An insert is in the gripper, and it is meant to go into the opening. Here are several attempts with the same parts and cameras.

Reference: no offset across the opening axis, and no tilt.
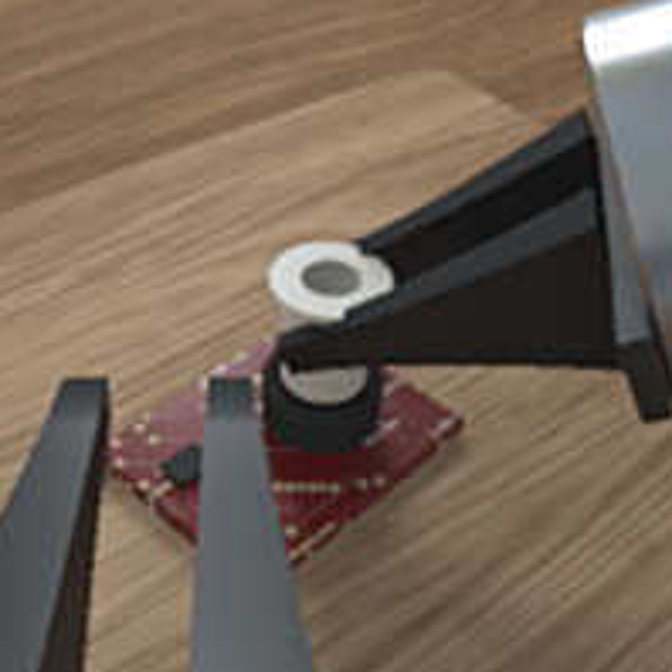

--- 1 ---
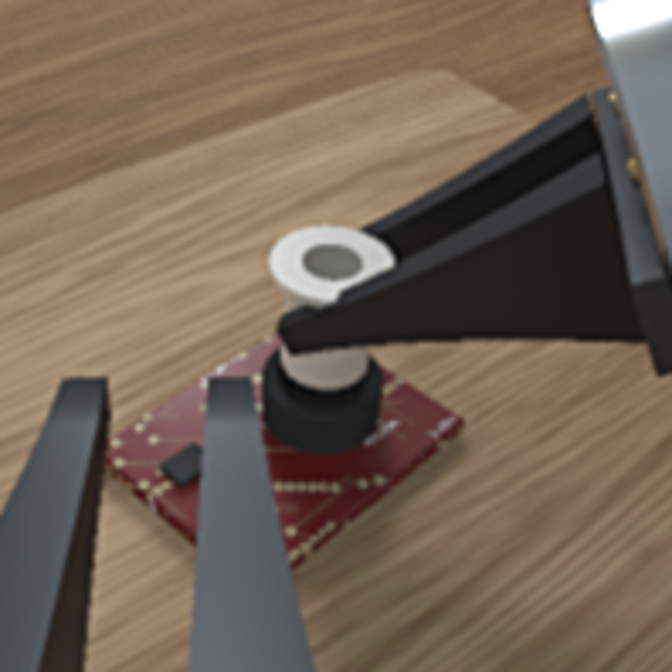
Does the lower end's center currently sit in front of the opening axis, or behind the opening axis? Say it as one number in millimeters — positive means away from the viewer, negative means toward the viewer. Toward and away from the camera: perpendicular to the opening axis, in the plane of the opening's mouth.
0.0

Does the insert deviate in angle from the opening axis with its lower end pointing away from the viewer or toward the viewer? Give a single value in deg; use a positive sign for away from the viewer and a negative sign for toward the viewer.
0

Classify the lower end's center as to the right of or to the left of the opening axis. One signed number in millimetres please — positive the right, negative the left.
0.0

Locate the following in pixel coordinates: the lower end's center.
x=324, y=359

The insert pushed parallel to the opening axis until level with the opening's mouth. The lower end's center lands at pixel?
x=323, y=375
